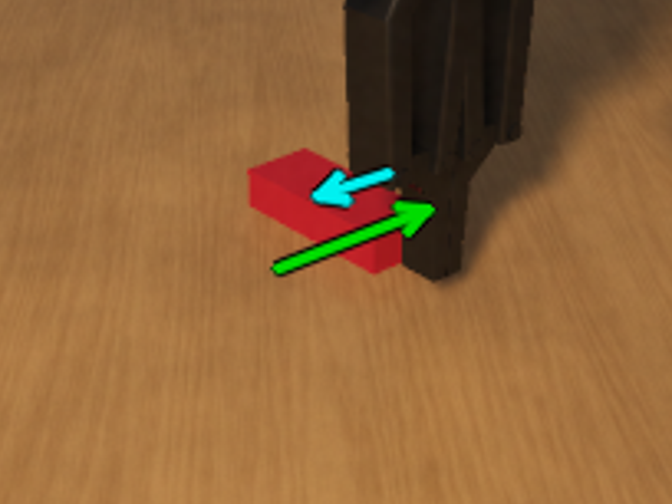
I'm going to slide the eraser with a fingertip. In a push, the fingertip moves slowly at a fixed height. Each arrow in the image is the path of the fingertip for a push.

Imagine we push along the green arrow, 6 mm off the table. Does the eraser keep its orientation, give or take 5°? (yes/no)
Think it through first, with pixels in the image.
The push goes from (278, 268) to (427, 209).
In the image, it goes mostly right.
The center of mass is at (337, 208).
The push's line passes below the center of mass.
Pushing right, below the center of mass, turns it counterclockwise.
Answer: no
